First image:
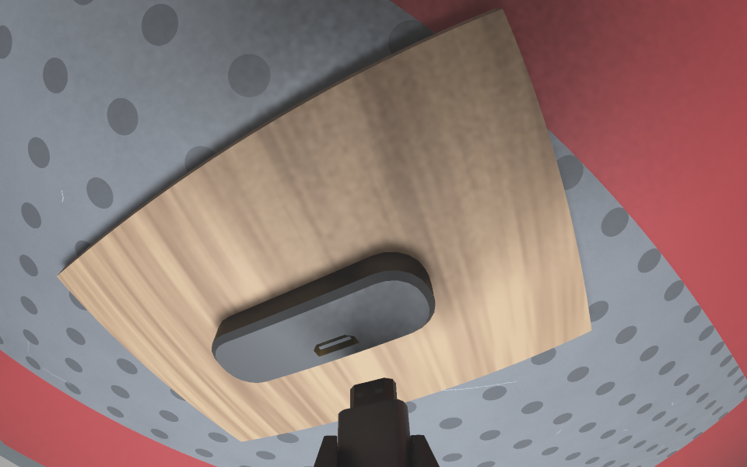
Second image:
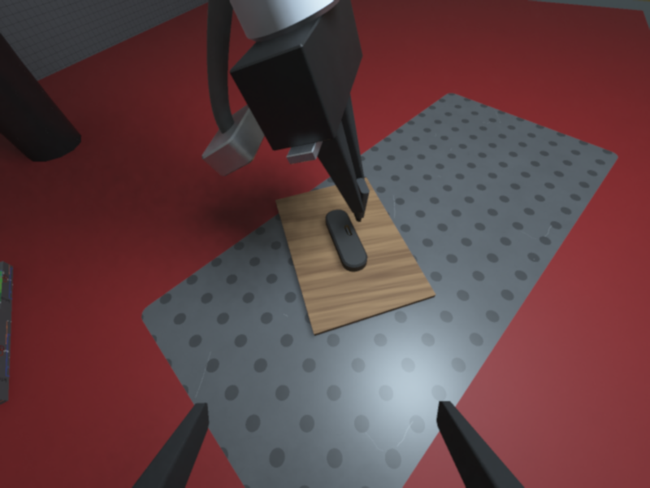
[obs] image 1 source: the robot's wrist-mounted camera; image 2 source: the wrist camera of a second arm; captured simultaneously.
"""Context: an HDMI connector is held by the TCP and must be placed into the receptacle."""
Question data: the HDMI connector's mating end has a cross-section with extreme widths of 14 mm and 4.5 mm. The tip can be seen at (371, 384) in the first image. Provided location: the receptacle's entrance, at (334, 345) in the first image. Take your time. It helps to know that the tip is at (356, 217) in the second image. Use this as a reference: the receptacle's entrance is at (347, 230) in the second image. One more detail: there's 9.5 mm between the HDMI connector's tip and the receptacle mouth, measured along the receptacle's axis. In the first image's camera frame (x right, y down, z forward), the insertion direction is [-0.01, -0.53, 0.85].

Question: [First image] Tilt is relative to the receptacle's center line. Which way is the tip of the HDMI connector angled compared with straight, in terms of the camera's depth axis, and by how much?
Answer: Toward the camera, 4°
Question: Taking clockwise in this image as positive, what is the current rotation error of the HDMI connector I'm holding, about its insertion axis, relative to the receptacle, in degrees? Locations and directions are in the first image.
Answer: +4°
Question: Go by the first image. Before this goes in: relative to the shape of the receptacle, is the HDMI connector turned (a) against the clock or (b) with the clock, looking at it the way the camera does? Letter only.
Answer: b
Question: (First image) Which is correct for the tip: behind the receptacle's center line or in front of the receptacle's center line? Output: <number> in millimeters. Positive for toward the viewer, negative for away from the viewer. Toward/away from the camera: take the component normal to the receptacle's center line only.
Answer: -7.1
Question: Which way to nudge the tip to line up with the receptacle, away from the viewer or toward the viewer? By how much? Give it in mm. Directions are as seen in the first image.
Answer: 7.1 mm toward
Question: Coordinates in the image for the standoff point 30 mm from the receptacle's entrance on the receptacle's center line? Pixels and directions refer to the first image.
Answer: (328, 429)
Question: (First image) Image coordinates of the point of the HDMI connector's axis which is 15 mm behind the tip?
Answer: (373, 427)
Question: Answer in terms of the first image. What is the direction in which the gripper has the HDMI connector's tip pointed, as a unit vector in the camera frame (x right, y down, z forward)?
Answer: [-0.03, -0.58, 0.81]
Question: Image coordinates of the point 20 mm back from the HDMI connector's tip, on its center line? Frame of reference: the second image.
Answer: (359, 204)
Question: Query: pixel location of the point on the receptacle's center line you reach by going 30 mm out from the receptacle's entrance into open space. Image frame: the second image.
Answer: (348, 211)
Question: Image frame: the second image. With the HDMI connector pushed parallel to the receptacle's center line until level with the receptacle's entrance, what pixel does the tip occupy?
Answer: (356, 223)
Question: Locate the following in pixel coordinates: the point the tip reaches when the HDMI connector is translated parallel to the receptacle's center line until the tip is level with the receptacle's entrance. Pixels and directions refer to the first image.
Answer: (371, 360)
